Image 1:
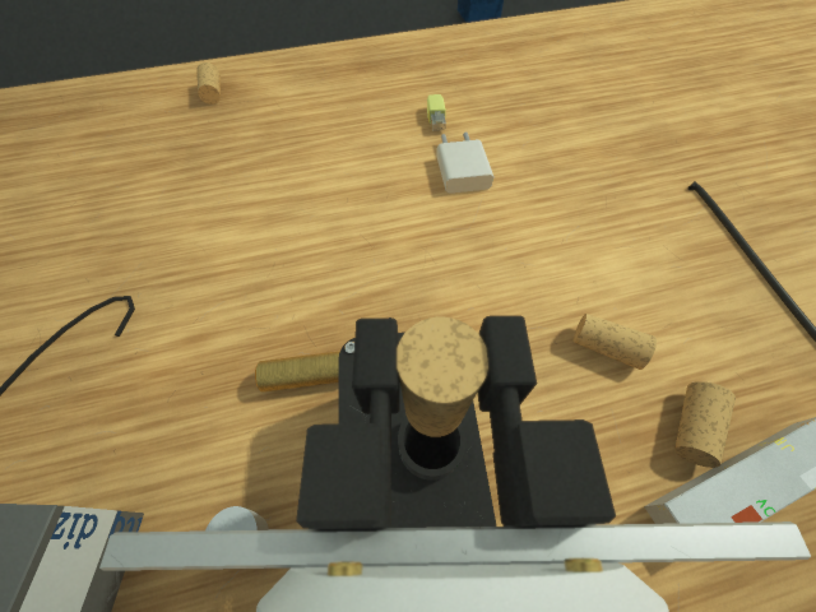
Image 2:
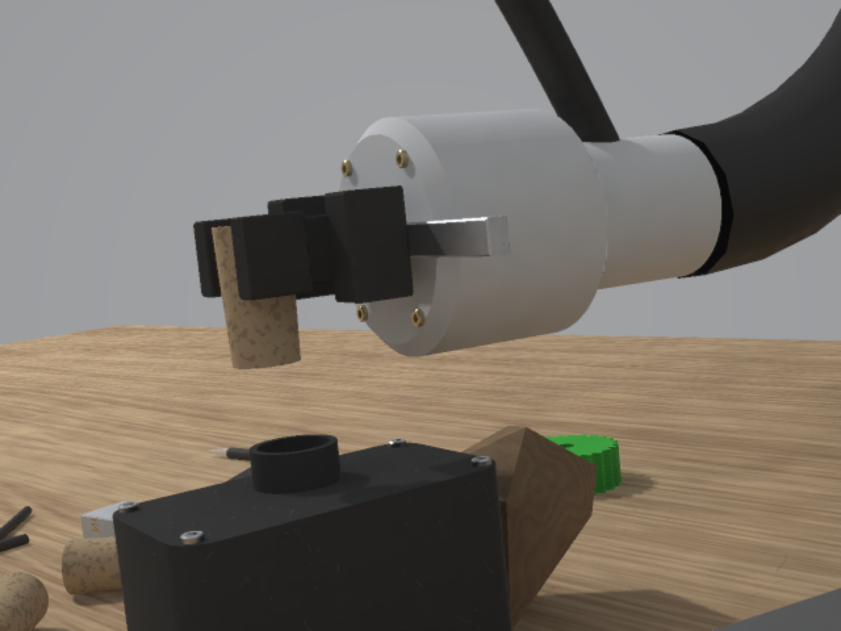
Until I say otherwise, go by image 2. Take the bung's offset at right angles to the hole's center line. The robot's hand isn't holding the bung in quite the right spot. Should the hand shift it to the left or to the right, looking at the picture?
It should shift it to the right.

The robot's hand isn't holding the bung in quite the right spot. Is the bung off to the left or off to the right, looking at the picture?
It's off to the left.

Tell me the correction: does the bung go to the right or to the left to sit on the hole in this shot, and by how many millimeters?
To the right, 4.6 millimeters

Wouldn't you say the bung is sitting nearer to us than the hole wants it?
Yes
